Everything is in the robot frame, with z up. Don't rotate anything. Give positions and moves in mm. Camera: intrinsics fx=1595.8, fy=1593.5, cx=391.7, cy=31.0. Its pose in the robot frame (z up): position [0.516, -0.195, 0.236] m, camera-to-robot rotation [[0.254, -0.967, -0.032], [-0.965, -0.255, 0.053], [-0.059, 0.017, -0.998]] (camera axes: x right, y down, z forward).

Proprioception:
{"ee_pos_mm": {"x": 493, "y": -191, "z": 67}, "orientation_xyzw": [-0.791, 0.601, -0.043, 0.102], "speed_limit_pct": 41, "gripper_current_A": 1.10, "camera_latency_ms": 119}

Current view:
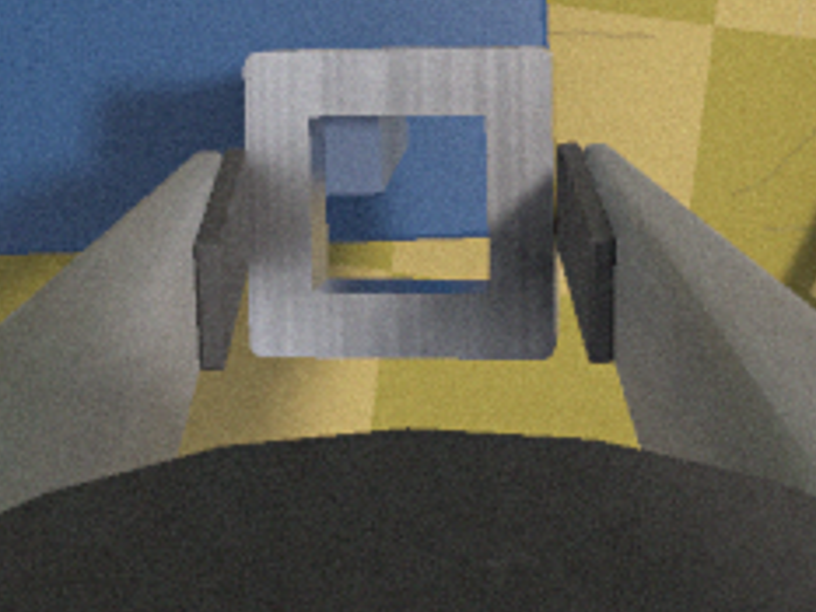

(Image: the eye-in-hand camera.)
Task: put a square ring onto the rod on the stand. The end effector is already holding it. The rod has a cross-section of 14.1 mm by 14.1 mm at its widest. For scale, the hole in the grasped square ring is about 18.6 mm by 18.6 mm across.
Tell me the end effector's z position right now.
67 mm
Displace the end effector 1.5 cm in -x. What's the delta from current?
{"x": -15, "y": 0, "z": 0}
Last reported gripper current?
1.10 A
